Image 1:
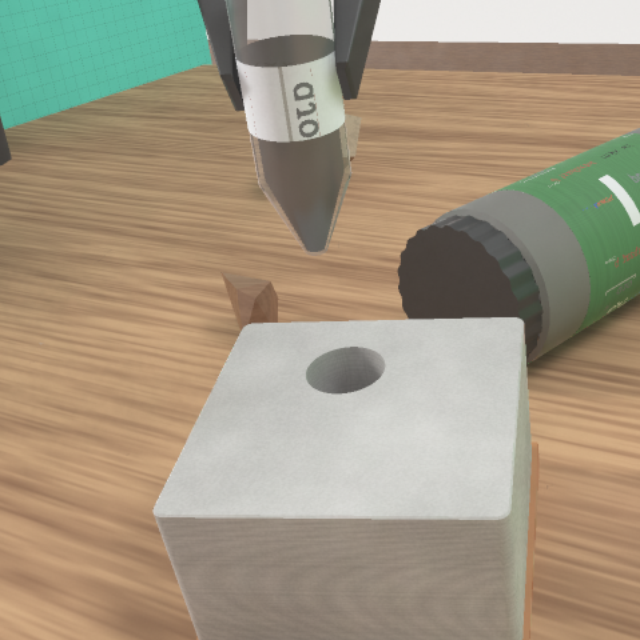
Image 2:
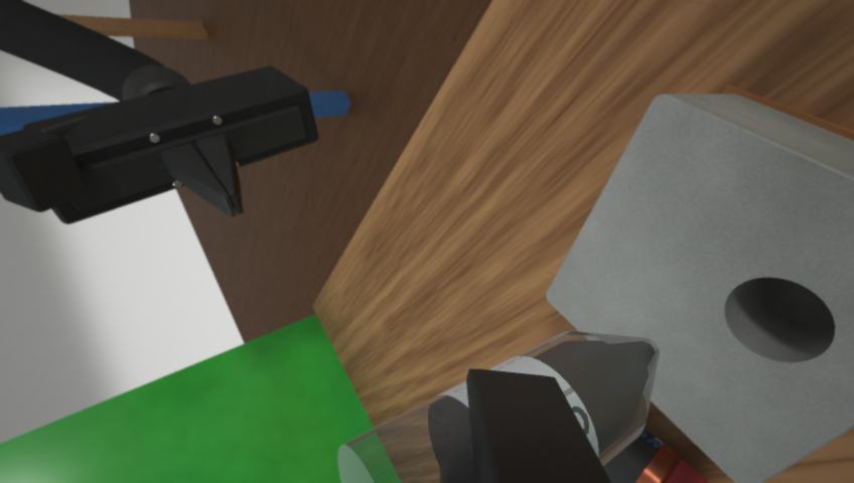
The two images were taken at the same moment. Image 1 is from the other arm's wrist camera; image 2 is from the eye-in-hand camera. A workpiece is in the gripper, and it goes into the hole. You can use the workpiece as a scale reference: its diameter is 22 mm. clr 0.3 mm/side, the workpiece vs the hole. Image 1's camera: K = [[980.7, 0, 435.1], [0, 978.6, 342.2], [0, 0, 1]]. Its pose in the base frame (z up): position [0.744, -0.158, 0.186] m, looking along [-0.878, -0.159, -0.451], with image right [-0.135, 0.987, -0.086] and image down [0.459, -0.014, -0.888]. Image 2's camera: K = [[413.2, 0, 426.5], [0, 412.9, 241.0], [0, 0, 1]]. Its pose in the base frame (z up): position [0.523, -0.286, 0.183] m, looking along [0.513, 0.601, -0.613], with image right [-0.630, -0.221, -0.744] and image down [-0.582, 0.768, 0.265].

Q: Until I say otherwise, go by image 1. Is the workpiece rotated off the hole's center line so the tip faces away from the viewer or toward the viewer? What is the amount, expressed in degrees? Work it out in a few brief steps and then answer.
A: Tip at (316, 250)
50 mm back along its center line: (286, 49)
If it were straight, that would be at (277, 49)
The difference has a component of 0.9 px toward the viewer
At about 1.34 px/mm, that's 0.9 / 1.34 = 0.7 mm
Its tail end leans asin(0.7 / 50) = 1° that way, so its tip points away from the viewer
=> away, 1 degree
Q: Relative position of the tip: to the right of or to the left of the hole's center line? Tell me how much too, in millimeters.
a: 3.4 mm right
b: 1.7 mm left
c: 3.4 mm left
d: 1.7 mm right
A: b
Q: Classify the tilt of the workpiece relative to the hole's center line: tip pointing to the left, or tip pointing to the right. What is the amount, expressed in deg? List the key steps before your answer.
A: Tip at (316, 250)
50 mm back along its center line: (286, 49)
If it were straight, that would be at (277, 49)
The difference has a component of 8.2 px to the right
At about 4.62 px/mm, that's 8.2 / 4.62 = 1.8 mm
Its tail end leans asin(1.8 / 50) = 2° that way, so its tip points to the left
=> left, 2 degrees
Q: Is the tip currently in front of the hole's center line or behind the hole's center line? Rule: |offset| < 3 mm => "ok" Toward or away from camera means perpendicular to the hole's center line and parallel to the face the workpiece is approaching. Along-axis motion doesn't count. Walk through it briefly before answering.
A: Image 1: tip at (316, 250), hole at (345, 369)
Image 2: tip at (646, 349), hole at (774, 319)
Let g be the gap along the axis, d the offset away from image 1's camera, and s the offset to the right in image 1
s ≈ -1.7 mm
In image 1 it looks 30.3 mm out along the axis: 0.82 g + 0.57 d = 30.3
In image 2 it looks -10.5 mm across the axis (down is positive): 0.94 d + 0.34 s = -10.5
Solving: g = 44.3 mm, d = -10.6 mm
=> in front
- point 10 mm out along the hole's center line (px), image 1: (340, 340)
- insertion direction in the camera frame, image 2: [0.82, -0.19, 0.54]
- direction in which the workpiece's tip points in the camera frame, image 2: [0.83, -0.22, 0.52]
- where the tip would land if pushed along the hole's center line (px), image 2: (731, 295)
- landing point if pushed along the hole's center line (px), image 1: (343, 392)
